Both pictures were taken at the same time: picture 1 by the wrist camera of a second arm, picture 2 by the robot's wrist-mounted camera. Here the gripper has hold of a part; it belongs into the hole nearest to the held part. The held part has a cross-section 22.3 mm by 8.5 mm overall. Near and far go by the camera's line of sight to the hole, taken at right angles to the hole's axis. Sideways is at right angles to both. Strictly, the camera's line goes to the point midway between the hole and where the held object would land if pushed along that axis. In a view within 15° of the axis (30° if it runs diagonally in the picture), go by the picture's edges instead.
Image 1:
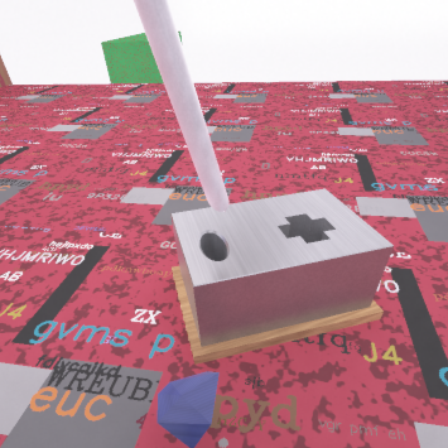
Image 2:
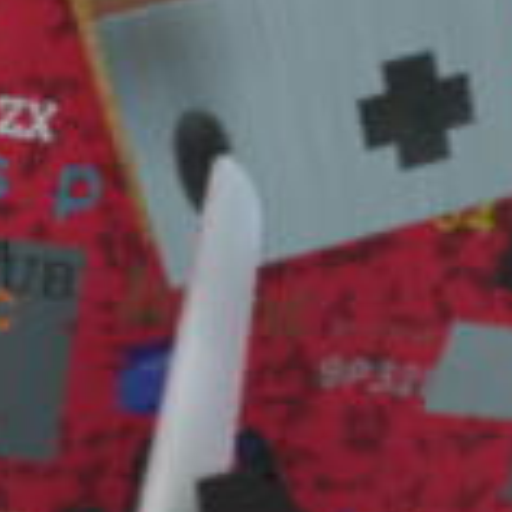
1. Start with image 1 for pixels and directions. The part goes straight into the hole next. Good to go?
No. Swing the part's back end 13 degrees to the right and 10 degrees further from the camera, pivoting on its tip. Move the part 3.0 mm to the left. Then slide it straight in.
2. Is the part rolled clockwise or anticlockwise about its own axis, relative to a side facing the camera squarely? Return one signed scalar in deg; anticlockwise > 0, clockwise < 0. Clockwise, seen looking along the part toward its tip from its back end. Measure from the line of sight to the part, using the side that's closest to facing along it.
5
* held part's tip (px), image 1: (217, 197)
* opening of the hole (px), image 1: (213, 244)
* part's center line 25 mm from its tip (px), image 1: (198, 141)
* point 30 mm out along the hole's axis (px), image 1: (208, 181)
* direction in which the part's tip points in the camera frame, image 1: [0.26, 0.56, 0.79]
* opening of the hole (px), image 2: (207, 167)
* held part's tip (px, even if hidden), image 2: (236, 203)
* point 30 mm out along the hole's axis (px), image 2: (226, 222)
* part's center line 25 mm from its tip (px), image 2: (224, 280)
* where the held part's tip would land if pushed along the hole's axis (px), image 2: (221, 163)
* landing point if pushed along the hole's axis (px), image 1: (219, 243)
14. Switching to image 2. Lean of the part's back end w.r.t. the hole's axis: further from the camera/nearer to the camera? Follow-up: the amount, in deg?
6 degrees further
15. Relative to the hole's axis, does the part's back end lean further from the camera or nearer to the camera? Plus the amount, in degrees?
6 degrees further
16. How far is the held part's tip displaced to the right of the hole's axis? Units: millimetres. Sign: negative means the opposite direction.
3.1
